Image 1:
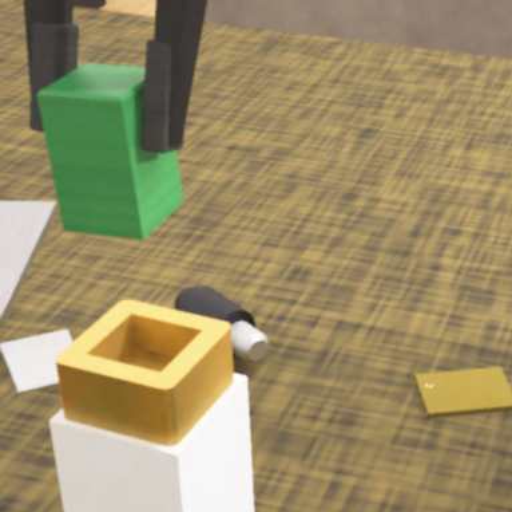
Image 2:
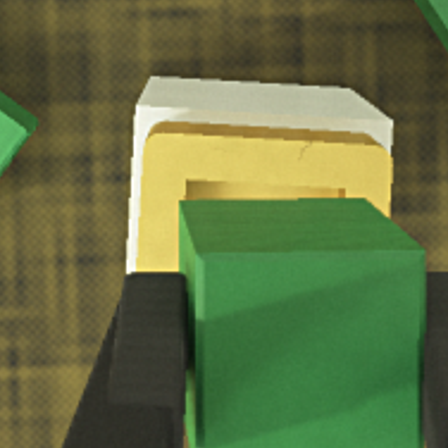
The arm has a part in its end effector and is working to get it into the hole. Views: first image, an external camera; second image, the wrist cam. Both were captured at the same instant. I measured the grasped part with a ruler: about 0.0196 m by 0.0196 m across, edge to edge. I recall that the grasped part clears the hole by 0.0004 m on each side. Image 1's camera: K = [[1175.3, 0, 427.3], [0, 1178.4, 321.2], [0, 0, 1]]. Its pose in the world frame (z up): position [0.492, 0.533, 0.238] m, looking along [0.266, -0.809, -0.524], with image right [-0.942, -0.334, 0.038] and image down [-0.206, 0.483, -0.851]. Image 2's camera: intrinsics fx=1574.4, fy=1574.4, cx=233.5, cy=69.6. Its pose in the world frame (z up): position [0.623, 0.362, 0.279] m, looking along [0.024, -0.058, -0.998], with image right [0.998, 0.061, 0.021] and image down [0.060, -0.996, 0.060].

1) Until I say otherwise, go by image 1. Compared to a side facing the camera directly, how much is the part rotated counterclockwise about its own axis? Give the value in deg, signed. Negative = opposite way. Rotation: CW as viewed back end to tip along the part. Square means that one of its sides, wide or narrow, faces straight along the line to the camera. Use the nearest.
-32
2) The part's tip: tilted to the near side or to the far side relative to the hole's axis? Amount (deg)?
near side, 2°
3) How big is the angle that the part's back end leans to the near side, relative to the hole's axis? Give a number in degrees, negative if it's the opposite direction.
-2
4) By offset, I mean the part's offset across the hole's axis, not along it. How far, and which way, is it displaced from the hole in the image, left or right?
1.6 mm left
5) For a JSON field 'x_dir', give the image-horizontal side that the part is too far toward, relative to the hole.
left
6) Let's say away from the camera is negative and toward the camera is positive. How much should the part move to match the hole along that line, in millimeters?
-3.2 mm
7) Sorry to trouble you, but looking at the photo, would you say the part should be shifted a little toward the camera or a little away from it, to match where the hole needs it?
away
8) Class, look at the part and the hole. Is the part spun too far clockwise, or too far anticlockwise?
anticlockwise
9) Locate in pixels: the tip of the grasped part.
(125, 218)
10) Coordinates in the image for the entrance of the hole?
(145, 341)
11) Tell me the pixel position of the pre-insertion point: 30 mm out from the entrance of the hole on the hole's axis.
(134, 232)
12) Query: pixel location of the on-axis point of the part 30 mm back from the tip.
(104, 91)
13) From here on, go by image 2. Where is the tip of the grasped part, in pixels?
(271, 290)
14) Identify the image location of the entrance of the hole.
(261, 263)
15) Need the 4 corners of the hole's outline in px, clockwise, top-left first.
(186, 179), (346, 188), (335, 346), (176, 337)
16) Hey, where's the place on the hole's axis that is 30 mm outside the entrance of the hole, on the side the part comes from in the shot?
(271, 313)
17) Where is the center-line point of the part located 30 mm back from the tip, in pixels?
(308, 360)
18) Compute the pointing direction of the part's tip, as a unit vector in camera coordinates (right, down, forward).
[-0.08, -0.06, 0.99]
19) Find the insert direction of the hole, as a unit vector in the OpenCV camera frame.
[-0.02, -0.06, 1.00]
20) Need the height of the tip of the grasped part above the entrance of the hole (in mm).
35.3 mm
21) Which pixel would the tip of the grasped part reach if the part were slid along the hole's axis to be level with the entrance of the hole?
(259, 235)
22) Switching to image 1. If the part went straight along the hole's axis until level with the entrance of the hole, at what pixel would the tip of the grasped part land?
(139, 349)
